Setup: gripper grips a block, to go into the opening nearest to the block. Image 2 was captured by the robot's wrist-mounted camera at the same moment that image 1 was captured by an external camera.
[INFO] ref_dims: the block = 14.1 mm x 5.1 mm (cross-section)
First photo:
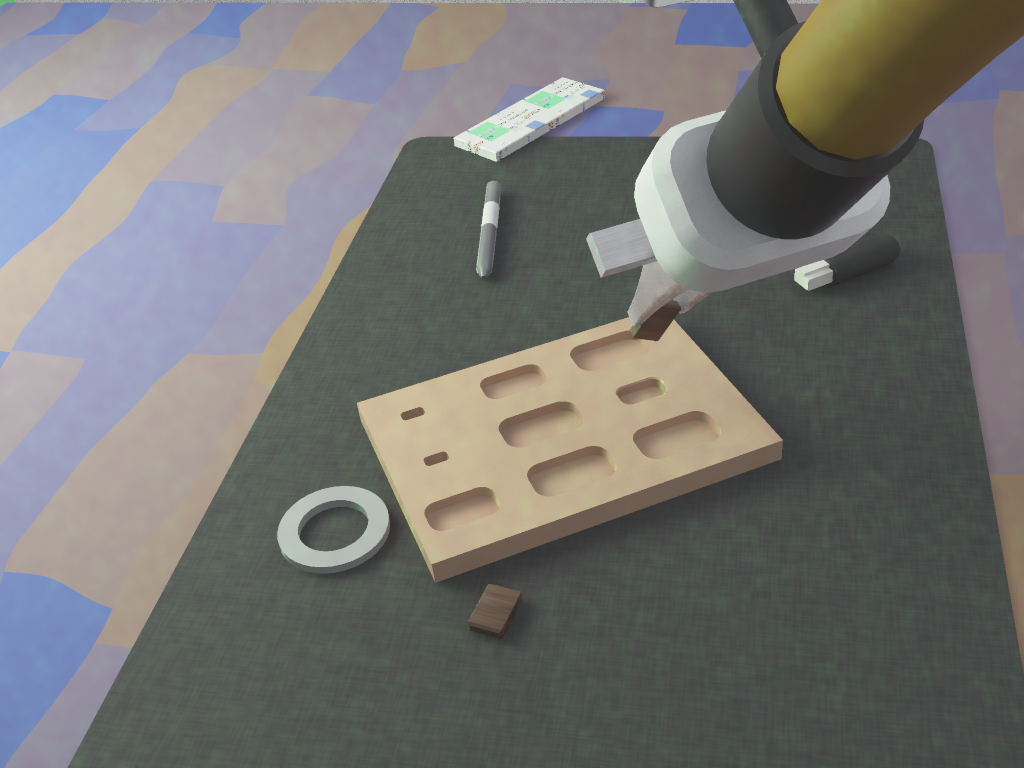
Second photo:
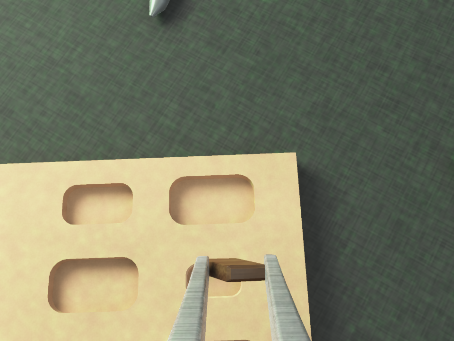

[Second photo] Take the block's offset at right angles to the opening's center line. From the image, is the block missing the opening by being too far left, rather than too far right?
No

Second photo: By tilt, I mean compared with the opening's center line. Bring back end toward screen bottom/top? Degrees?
Toward screen top, 12°

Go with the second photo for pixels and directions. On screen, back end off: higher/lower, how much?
Lower, 12°

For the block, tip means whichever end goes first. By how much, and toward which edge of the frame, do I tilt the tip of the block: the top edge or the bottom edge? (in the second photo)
12° toward the bottom edge

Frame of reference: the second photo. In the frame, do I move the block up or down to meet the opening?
down

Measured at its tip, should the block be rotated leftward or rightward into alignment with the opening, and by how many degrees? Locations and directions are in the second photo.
Rightward, 28°

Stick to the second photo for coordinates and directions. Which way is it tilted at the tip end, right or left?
left

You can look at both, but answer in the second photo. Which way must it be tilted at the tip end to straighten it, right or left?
right
